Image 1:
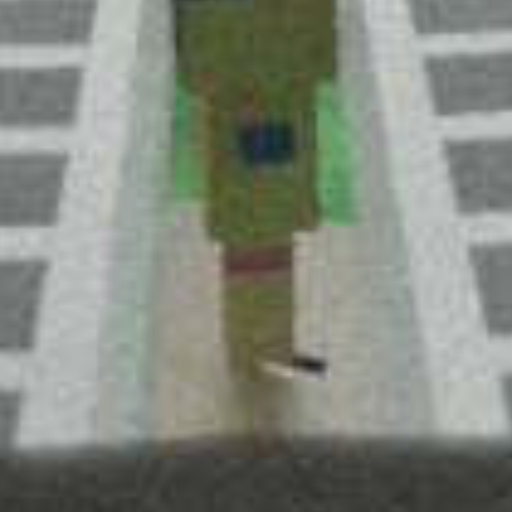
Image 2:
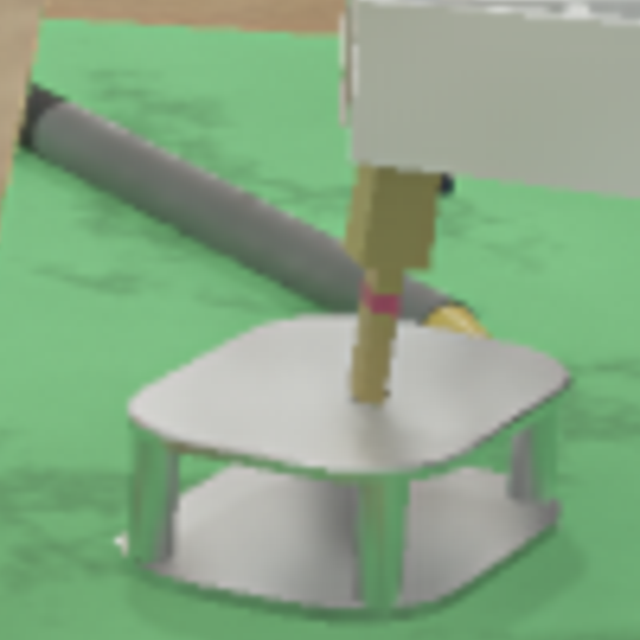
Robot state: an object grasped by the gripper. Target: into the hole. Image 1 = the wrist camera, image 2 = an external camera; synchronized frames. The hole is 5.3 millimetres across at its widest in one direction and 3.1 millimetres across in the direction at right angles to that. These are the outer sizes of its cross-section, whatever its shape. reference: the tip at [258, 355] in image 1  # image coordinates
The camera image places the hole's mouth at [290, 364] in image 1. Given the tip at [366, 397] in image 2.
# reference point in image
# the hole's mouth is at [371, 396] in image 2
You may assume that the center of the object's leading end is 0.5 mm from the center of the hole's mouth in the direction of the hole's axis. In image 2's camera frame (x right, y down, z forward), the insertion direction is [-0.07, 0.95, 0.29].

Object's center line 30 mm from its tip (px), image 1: [252, 22]
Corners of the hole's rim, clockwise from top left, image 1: [267, 345], [331, 361], [314, 384], [249, 367]
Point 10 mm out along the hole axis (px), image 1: [286, 258]
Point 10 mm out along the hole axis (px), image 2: [377, 301]
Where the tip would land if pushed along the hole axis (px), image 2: [365, 402]
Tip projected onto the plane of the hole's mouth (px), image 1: [259, 360]
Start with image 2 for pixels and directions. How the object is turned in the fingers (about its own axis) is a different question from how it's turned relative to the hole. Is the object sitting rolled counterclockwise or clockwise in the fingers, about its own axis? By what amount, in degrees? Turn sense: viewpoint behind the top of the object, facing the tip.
Hard to tell from this view: probably between 10° clockwise and 19° counterclockwise. A closer look or another angle would help.
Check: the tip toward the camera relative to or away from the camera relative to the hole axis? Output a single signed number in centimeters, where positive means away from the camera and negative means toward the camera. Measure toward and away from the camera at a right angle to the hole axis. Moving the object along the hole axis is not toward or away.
-0.24
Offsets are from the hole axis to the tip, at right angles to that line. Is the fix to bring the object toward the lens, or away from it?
Away from the lens, 2.4 mm.
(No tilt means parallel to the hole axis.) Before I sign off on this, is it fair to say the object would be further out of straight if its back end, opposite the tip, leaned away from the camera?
Yes
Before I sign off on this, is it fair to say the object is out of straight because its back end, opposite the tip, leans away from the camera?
Yes
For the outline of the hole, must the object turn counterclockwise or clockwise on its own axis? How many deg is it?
Can't tell exactly from this view: probably between 55° clockwise and 25° clockwise. I'd look again from closer, or from another side.
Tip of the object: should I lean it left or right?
Right.
